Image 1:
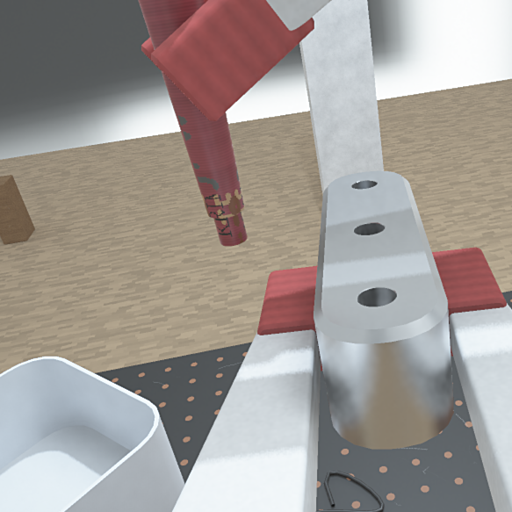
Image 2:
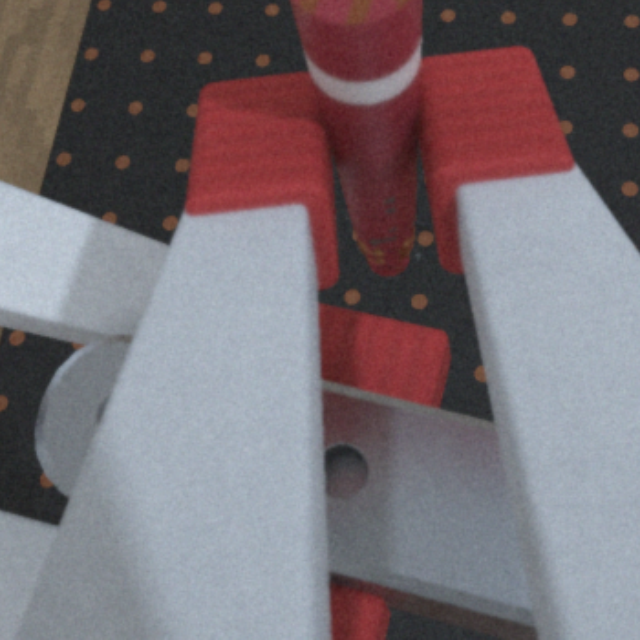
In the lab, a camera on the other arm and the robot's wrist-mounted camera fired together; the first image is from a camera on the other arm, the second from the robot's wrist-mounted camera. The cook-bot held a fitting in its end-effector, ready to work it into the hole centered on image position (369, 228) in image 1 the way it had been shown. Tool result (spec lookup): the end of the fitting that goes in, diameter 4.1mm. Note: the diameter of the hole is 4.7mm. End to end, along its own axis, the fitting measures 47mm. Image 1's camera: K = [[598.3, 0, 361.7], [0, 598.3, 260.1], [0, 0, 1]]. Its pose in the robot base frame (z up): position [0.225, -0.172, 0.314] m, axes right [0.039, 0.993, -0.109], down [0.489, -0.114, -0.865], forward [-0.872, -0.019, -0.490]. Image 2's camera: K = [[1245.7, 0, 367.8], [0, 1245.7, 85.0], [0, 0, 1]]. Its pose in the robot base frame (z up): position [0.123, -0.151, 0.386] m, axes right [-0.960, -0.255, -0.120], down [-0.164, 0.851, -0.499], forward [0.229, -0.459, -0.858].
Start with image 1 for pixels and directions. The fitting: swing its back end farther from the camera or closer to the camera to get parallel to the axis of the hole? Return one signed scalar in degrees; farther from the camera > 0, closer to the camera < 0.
+0.4
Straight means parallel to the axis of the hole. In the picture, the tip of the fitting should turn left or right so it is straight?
left
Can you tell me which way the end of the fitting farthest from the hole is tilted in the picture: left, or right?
Left
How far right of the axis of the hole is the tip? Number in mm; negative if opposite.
-20
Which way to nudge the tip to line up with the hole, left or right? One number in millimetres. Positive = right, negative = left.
+20
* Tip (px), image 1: (234, 240)
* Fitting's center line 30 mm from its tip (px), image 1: (178, 26)
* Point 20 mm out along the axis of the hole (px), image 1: (353, 93)
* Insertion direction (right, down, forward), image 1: [0.11, 0.89, 0.43]
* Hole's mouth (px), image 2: (341, 470)
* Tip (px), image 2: (388, 257)
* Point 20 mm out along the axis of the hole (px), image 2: (320, 411)
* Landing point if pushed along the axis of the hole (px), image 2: (388, 261)
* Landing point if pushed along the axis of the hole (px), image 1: (235, 246)
